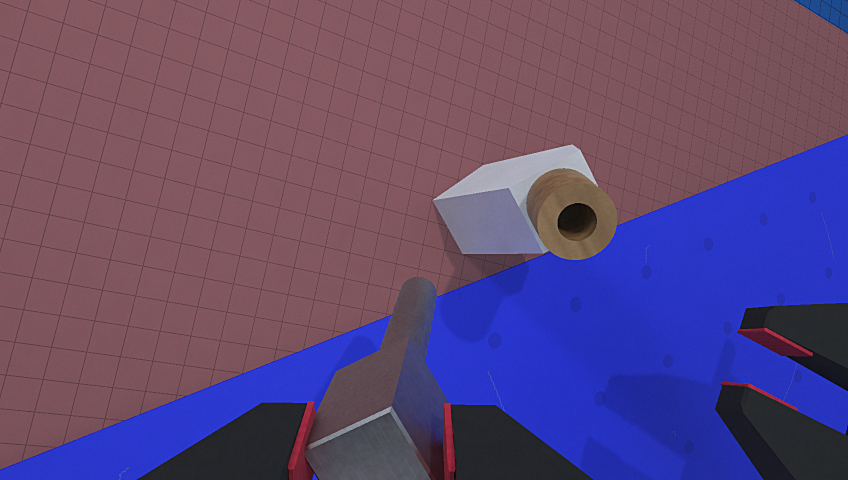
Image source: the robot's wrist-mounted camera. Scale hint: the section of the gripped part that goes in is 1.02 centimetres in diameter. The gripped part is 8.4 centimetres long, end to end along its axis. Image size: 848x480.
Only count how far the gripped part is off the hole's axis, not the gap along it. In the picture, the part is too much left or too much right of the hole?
Too much left
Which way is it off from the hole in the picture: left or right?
Left
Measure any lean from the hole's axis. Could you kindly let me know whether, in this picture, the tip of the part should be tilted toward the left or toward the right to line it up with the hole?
The tip should be tilted toward the left.
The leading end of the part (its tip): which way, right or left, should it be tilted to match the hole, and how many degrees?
Left, 2°
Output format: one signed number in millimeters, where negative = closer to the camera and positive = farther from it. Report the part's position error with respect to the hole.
7.7
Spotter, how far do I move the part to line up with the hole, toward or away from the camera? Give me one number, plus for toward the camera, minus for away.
+7.7 mm
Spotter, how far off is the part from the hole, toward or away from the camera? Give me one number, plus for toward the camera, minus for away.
-7.7 mm
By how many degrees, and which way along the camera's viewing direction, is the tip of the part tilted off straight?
3° away from the camera
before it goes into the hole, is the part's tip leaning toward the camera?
no
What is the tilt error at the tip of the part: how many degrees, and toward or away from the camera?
3° away from the camera
